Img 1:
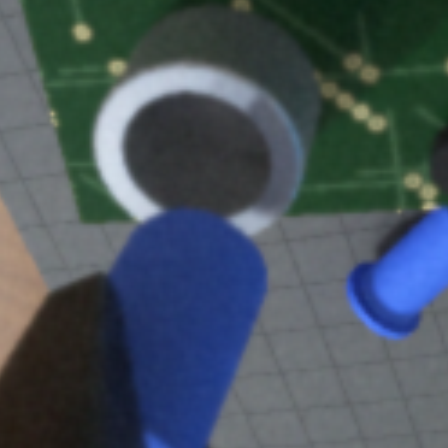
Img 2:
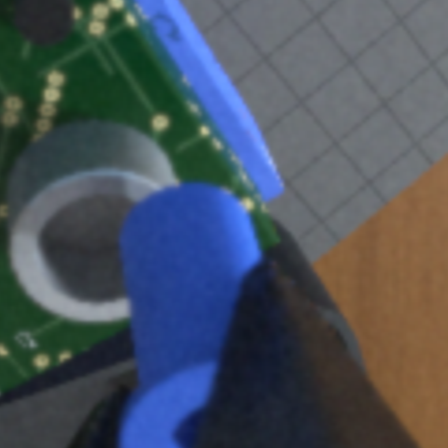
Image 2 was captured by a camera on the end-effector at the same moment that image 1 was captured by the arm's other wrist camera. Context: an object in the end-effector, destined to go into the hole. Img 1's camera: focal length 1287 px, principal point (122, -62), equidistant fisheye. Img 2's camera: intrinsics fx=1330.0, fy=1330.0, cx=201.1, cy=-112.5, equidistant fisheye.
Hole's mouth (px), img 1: (195, 158)
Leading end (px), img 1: (194, 271)
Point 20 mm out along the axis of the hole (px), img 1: (145, 276)
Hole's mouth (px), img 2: (101, 250)
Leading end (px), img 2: (185, 238)
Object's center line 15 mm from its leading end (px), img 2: (203, 318)
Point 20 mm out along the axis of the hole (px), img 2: (119, 350)
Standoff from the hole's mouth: 5.5 mm
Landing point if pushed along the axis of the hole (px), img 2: (178, 213)
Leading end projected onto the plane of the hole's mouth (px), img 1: (206, 241)

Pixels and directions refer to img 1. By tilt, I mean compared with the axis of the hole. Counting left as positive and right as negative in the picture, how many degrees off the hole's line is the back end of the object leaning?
3°

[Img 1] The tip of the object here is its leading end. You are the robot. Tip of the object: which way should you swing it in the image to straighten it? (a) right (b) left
b

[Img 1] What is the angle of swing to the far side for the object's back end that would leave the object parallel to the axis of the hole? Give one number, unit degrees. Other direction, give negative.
+2

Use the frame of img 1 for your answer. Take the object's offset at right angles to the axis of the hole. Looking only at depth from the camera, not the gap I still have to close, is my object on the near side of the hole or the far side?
It's on the far side.

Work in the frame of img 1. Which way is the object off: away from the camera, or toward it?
away
